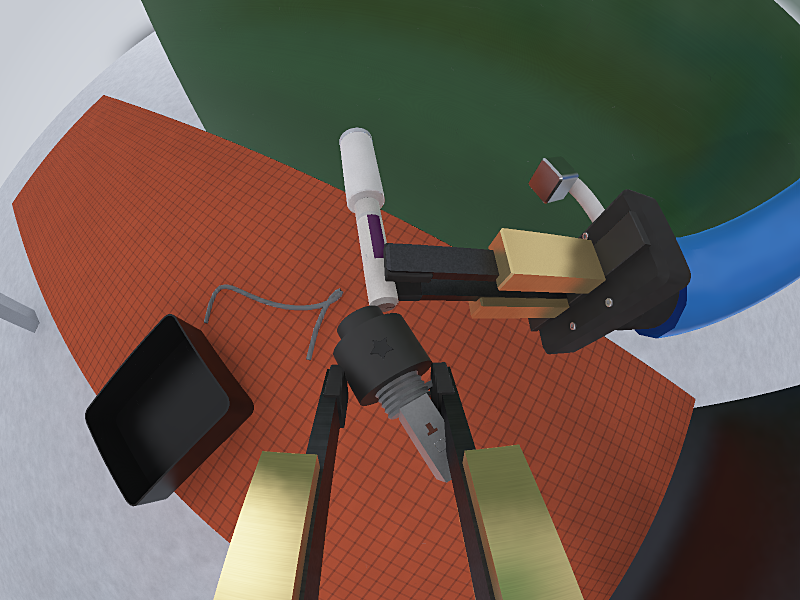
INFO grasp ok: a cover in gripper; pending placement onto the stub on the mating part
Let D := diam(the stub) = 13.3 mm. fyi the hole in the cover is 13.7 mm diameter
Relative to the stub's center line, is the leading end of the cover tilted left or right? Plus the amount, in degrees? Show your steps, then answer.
Leading end at [358, 320]
50 mm back along its center line: [418, 419]
If it were straight, that would be at [377, 435]
The difference has a component of 43.5 px right
At about 2.53 px/mm, that's 43.5 / 2.53 = 17.2 mm
Its tail end leans asin(17.2 / 50) = 20° that way, so its leading end points left
So: 20° left

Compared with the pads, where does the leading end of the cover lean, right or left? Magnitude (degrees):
29° left

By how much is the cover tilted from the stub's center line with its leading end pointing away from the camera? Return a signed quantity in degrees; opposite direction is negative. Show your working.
If it were straight, the cover would be seen about 68° from end-on
It's seen about 66° from end-on
Its tail end leans 68 - 66 = 2° toward the camera, so its leading end points away from the camera
So: 2
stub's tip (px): [384, 307]
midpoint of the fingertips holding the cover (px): [388, 380]
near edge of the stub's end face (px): [384, 303]
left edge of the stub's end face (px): [374, 309]
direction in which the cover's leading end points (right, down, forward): [-0.51, -0.76, 0.40]
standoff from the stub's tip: 3.8 mm
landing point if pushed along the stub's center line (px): [357, 312]
